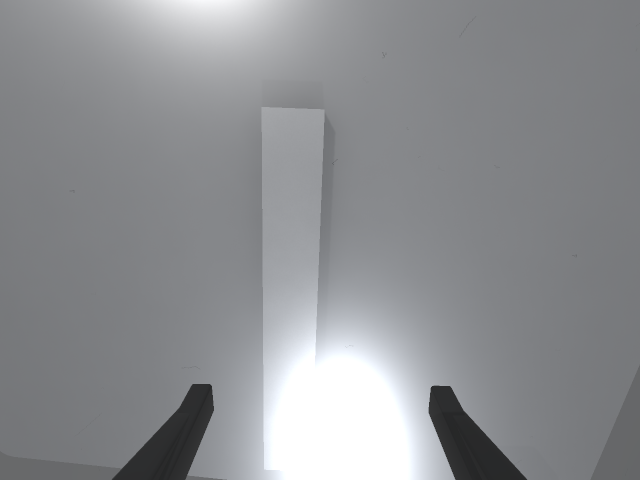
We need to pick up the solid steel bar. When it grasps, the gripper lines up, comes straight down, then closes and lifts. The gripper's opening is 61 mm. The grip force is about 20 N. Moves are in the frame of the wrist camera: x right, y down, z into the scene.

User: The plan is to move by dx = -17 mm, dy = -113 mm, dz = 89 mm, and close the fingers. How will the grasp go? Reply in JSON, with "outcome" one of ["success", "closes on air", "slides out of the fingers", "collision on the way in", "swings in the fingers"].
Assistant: {"outcome": "swings in the fingers"}
